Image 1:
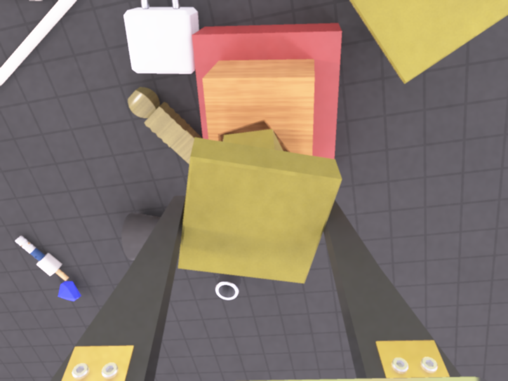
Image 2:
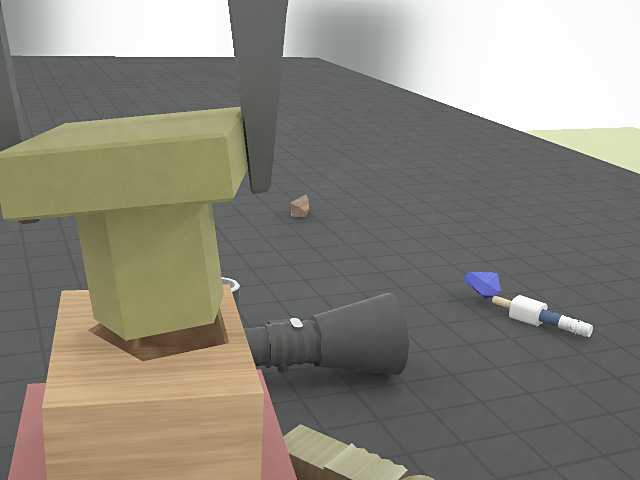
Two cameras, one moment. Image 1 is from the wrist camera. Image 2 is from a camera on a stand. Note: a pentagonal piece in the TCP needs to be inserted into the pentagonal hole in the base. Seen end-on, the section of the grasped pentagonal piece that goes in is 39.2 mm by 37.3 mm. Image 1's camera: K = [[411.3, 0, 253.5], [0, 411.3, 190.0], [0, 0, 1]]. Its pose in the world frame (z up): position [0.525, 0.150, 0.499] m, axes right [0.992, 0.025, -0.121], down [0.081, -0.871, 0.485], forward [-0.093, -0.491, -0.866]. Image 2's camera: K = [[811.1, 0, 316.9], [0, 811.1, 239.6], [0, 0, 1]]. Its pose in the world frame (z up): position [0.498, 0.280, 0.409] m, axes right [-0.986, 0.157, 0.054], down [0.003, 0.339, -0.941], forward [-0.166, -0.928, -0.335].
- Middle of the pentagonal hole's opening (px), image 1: (252, 157)
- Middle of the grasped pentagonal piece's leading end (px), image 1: (252, 160)
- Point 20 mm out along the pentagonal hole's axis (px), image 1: (247, 174)
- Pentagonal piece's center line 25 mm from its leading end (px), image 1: (253, 187)
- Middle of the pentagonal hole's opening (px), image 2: (164, 326)
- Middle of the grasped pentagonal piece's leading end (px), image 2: (162, 312)
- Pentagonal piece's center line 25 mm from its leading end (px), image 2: (150, 231)
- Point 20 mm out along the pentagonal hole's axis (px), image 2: (163, 263)
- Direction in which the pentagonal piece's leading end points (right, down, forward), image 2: [0.09, 0.96, 0.27]
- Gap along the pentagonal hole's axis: 4.6 mm
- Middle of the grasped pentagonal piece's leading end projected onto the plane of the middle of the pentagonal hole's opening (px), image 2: (163, 326)
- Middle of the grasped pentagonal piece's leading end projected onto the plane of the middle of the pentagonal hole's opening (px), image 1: (253, 157)
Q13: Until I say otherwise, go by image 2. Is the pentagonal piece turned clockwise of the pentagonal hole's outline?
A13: Yes.
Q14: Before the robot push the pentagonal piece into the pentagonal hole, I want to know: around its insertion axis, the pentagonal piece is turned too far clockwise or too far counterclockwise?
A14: Too far clockwise
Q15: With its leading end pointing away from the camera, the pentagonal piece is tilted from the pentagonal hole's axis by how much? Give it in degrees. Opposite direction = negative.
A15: -5
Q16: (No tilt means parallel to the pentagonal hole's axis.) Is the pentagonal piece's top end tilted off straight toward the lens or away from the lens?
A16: Away from the lens, 5 degrees.
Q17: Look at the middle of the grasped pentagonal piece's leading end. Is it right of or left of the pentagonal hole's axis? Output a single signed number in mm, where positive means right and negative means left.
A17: -0.4
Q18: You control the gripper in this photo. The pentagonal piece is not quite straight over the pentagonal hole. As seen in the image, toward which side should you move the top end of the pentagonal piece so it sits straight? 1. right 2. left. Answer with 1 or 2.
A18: 1
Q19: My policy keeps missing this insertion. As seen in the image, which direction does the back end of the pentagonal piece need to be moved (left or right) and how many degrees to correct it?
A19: Right, 8 degrees
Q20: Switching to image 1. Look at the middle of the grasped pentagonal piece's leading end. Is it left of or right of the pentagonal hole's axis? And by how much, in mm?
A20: 0.4 mm right
